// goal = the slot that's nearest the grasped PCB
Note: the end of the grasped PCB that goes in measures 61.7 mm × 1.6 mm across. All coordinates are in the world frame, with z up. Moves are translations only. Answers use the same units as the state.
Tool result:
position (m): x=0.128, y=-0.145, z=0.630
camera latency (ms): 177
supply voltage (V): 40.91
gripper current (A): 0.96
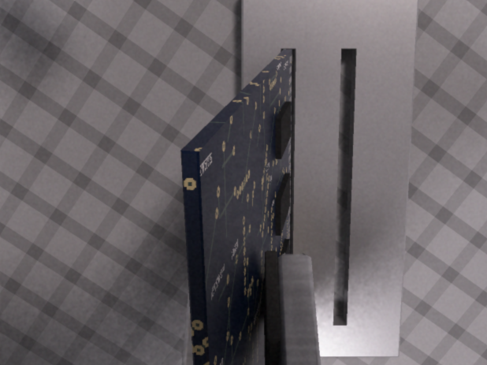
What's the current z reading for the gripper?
0.630 m
